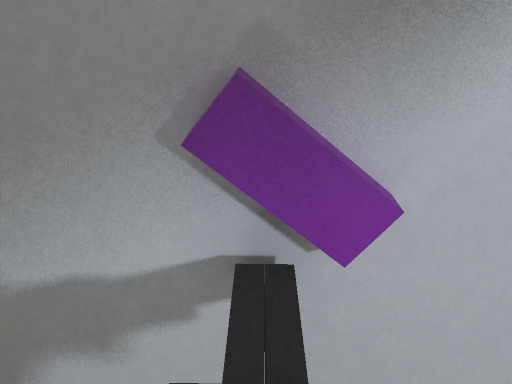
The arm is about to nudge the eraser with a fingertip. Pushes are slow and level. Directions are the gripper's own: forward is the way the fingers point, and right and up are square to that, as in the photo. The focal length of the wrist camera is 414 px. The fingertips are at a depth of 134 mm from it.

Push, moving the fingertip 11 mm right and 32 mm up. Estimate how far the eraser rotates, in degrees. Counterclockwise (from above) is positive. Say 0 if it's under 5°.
29

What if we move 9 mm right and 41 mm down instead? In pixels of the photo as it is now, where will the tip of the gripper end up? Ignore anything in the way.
(289, 374)

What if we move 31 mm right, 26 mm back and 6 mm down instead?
(378, 358)

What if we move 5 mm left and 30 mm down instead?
(248, 352)

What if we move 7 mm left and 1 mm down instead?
(242, 283)

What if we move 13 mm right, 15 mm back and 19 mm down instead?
(305, 362)
